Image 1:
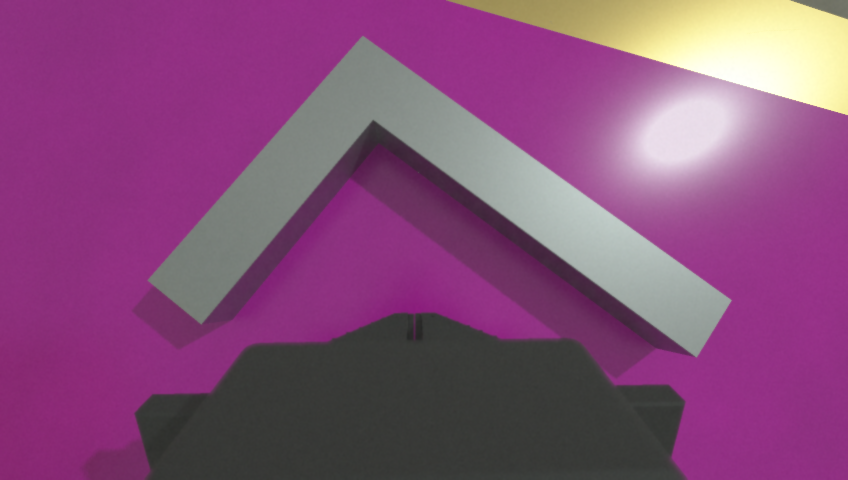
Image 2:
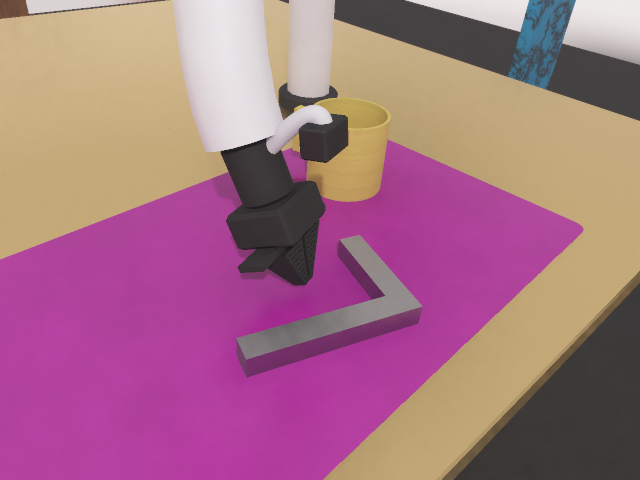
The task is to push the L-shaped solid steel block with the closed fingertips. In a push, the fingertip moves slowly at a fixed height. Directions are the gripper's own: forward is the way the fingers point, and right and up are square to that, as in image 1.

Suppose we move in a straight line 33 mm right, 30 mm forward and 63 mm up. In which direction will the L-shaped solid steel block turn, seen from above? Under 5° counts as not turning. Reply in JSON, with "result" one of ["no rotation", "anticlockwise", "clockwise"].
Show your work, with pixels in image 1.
The push goes from [414, 329] to [507, 125].
In image 1, it goes mostly up.
The center of mass is at [428, 198]. Projected to the push's height, it's at [429, 194].
The push's line passes right of the center of mass.
Pushing up, right of the center of mass, turns it counterclockwise.
Answer: {"result": "anticlockwise"}

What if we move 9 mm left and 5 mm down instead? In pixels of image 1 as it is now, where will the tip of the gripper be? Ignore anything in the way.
[388, 342]
